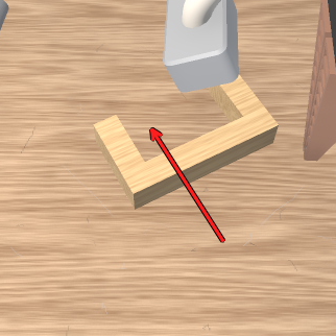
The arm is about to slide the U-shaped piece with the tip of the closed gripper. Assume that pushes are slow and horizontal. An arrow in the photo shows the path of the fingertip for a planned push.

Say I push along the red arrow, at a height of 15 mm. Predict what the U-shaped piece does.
It slides, and turns clockwise by about 35° (seen from above).
